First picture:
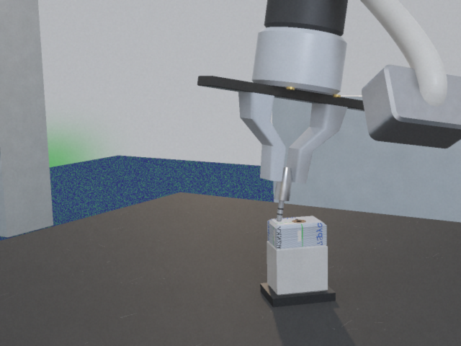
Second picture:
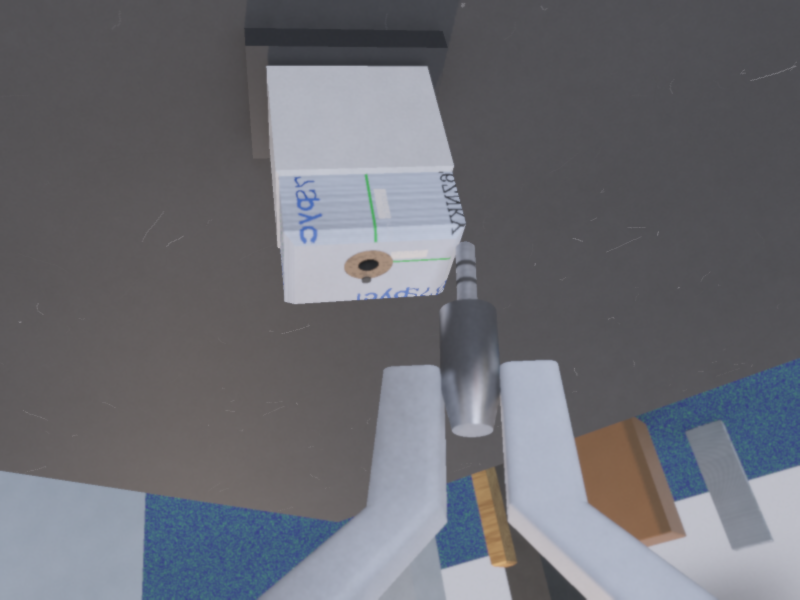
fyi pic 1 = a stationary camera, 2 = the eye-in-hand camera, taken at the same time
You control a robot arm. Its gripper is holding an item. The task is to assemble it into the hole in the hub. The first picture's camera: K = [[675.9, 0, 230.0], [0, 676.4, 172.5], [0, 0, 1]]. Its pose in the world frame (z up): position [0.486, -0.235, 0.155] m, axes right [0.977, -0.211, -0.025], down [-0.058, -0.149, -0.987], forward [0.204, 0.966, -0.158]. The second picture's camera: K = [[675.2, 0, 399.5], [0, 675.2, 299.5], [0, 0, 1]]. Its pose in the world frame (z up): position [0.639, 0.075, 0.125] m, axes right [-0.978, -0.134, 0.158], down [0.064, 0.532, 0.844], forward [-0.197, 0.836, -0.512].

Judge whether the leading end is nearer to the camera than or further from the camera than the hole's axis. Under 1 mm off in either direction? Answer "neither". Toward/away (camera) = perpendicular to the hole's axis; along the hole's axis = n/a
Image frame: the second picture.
nearer

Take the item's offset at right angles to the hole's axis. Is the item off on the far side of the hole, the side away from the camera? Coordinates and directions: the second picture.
No

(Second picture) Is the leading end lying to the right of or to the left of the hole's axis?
right

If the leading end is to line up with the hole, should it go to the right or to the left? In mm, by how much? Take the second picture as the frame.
left, 18 mm

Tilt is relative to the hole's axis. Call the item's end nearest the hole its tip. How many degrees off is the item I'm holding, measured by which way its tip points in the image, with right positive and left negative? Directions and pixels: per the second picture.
10.0°
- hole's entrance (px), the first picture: (299, 221)
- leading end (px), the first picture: (278, 221)
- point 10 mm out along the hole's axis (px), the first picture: (298, 206)
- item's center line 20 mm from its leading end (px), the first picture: (283, 190)
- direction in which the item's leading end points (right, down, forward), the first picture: [-0.13, 0.99, 0.07]
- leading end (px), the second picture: (464, 245)
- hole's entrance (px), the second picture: (368, 264)
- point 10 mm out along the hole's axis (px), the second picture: (375, 309)
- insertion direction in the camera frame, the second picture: [-0.16, -0.84, 0.51]
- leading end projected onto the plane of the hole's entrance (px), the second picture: (461, 231)
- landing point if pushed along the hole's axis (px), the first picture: (278, 226)

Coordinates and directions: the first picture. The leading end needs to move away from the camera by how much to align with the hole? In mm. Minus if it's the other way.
14

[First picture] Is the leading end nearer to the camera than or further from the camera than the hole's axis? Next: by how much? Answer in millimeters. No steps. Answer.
nearer, 14 mm
